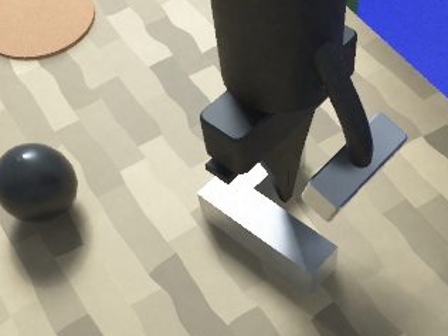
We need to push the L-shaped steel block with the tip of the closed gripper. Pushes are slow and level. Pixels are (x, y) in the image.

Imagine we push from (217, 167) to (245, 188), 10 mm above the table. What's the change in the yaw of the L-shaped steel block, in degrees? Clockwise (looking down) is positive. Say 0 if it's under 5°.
0
